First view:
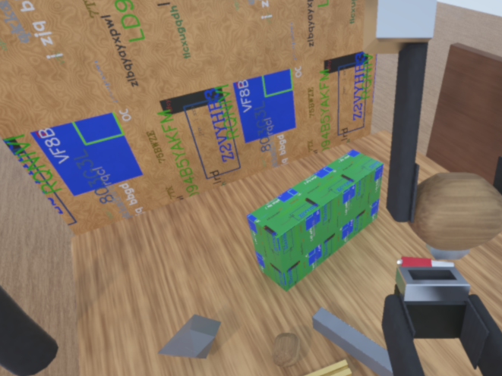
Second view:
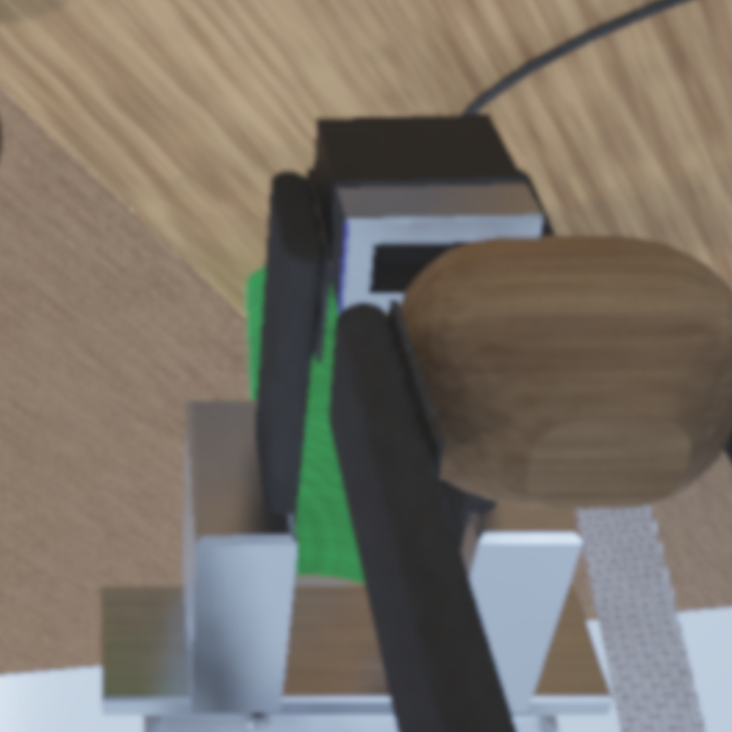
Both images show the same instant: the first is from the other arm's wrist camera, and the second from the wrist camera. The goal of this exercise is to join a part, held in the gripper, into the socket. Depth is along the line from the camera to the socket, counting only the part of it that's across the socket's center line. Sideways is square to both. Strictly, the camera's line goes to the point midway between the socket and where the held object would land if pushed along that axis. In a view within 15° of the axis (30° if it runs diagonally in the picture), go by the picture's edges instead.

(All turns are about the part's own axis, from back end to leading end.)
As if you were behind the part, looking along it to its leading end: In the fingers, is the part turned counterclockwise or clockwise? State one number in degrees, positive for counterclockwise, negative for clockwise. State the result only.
0
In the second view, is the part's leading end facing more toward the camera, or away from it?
away
